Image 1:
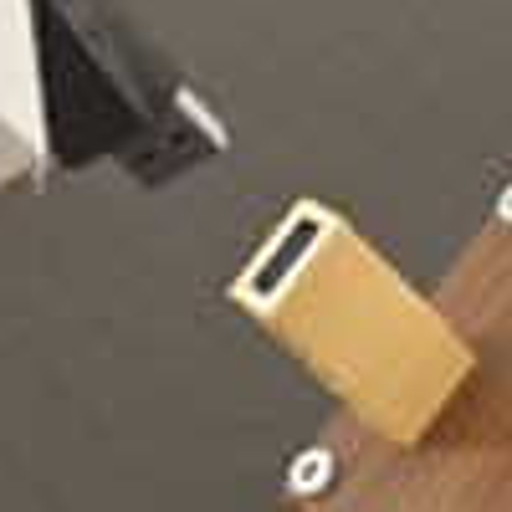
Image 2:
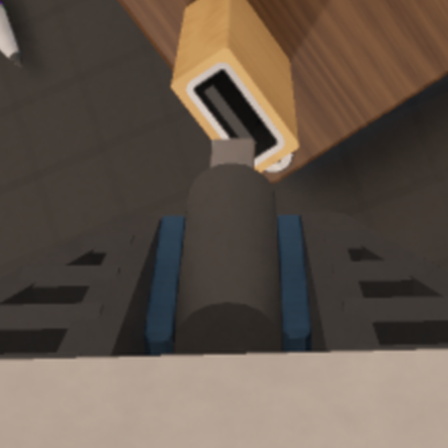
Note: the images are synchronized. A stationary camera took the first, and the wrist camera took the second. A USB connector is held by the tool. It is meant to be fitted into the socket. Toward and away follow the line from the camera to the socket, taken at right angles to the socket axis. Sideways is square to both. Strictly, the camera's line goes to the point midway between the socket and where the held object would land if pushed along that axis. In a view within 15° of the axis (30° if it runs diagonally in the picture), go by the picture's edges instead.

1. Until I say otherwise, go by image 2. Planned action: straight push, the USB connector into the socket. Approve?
Not yet. Turn the USB connector 34.4° anticlockwise, as seen from its rear end. Then push it straight in.
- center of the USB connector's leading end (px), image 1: (186, 159)
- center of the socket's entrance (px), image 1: (285, 256)
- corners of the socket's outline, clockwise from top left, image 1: (303, 213), (325, 226), (267, 299), (245, 286)
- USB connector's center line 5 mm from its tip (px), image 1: (163, 137)
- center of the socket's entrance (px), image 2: (236, 116)
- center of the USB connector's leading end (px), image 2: (234, 188)
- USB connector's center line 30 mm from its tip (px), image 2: (230, 325)
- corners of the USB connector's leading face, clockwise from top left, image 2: (212, 138), (253, 138), (255, 236), (215, 237)
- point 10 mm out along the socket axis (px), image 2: (235, 144)
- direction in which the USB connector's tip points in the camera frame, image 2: [-0.10, -0.46, 0.88]
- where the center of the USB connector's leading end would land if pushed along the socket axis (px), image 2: (236, 115)
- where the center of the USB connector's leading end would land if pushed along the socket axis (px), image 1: (285, 256)
